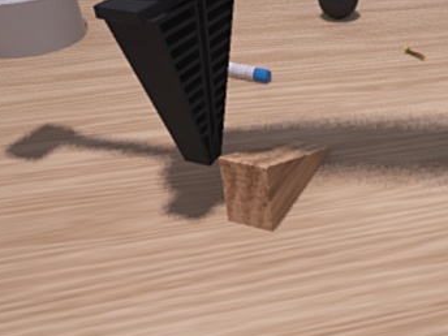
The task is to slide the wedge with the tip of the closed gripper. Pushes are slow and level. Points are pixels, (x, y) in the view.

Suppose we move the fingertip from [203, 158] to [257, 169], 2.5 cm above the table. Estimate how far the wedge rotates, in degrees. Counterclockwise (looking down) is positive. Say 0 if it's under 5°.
17
